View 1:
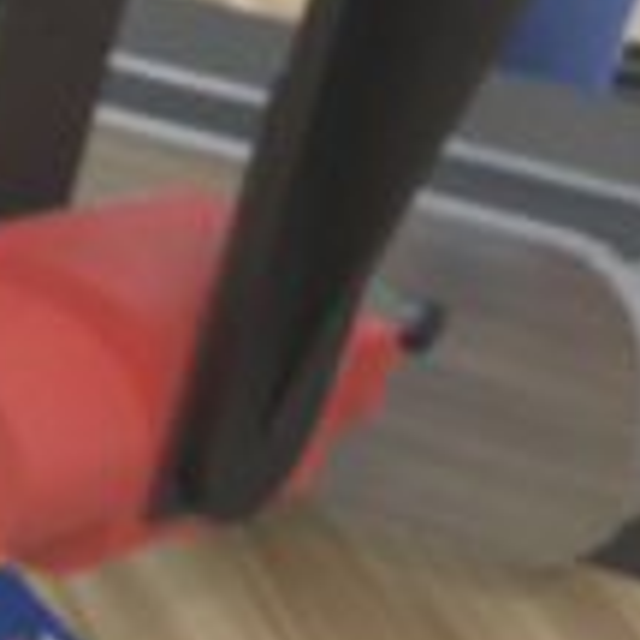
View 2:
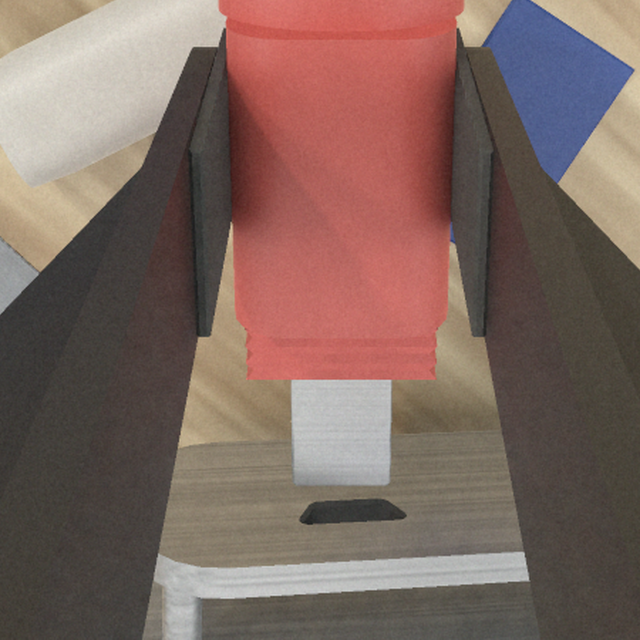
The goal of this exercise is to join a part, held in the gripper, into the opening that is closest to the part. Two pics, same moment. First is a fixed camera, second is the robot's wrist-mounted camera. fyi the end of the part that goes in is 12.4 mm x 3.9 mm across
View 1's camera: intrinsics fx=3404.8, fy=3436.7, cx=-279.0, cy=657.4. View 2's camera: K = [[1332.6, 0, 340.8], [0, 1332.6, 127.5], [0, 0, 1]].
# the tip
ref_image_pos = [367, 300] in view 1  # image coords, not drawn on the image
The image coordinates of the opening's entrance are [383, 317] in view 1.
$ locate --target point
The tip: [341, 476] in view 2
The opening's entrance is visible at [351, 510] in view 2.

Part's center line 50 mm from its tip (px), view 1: [85, 382]
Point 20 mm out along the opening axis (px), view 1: [270, 369]
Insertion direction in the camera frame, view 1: [0.66, -0.31, 0.68]
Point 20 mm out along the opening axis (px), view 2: [355, 369]
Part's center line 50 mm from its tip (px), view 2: [341, 106]
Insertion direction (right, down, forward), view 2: [-0.03, 0.97, 0.24]
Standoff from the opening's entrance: 7 mm
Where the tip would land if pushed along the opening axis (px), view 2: [339, 527]
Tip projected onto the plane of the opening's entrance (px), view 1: [406, 282]
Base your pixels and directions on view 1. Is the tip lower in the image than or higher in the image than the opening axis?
Higher
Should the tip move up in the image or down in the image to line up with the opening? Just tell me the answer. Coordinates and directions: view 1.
Down
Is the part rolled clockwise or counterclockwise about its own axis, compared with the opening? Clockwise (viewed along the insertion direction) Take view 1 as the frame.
Clockwise
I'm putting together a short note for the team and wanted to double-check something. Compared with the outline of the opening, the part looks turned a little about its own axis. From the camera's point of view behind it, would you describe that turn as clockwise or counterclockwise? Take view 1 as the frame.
Clockwise
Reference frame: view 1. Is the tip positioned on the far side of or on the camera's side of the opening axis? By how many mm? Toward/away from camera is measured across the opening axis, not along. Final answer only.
Camera's side, 4 mm
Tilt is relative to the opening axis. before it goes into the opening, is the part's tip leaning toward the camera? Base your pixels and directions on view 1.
no
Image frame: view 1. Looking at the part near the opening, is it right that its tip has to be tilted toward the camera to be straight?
Yes
